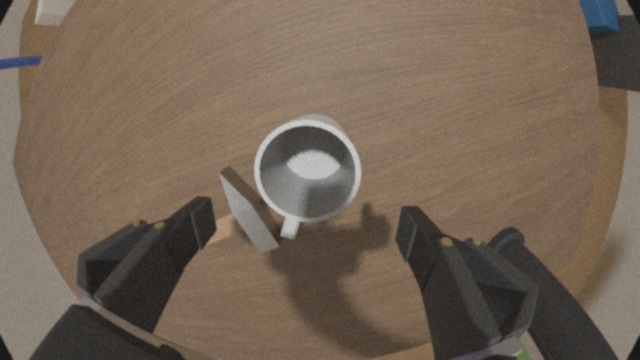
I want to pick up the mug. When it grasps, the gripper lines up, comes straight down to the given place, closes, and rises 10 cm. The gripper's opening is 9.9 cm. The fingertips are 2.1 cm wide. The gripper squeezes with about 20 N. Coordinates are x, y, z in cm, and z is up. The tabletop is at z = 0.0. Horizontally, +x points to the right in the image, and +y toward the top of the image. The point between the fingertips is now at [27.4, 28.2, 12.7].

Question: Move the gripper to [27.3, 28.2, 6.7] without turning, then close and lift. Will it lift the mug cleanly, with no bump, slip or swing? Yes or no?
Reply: Yes

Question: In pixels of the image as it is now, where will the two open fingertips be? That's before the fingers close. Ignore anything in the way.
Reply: [248, 178] and [375, 183]

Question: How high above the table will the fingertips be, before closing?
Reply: 6.7 cm
